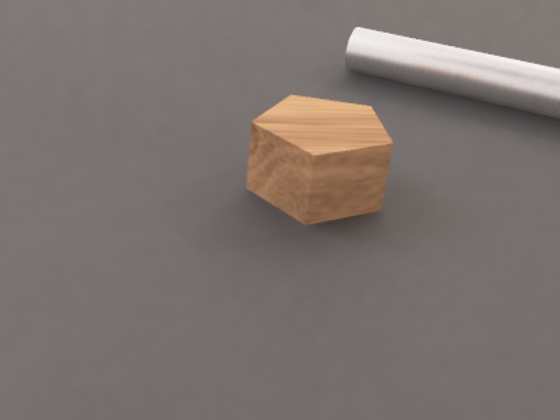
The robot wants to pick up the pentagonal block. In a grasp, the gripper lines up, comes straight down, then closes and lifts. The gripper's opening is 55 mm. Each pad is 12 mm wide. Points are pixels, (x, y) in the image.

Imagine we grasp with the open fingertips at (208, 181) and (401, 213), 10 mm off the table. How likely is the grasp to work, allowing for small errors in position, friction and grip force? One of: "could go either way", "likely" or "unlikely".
unlikely
